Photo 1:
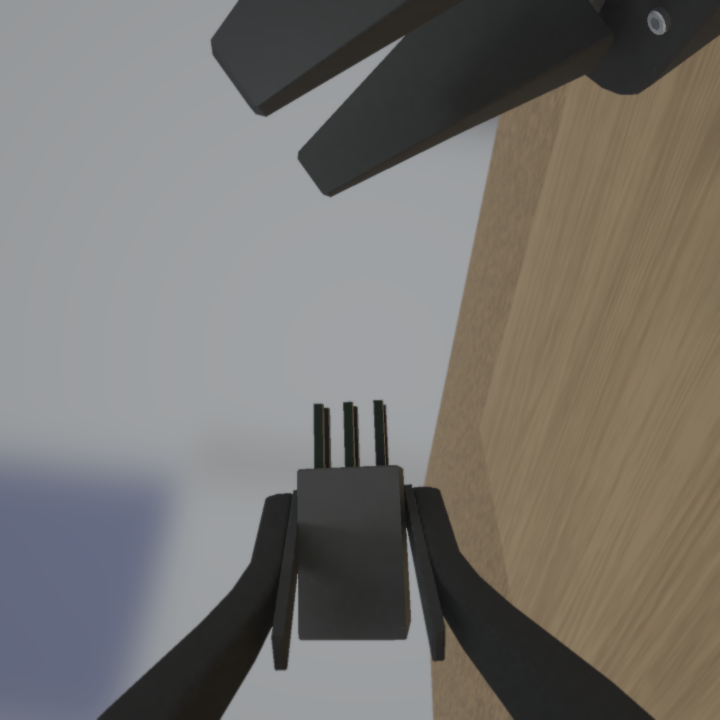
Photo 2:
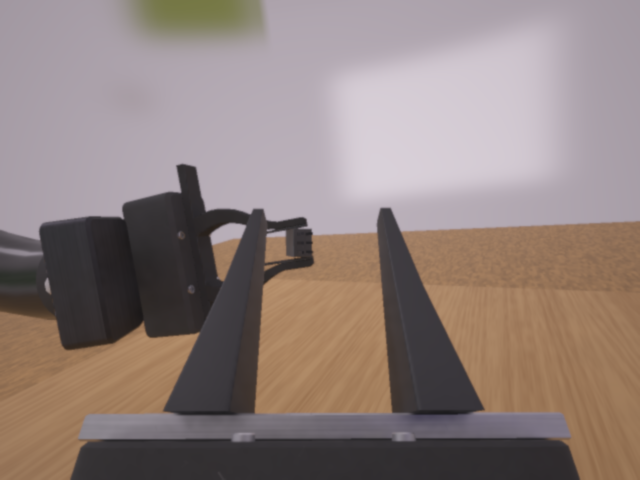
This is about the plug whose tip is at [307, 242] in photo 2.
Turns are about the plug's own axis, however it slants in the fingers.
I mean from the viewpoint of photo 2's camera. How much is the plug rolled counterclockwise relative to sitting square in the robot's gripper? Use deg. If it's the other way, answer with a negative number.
-9.3
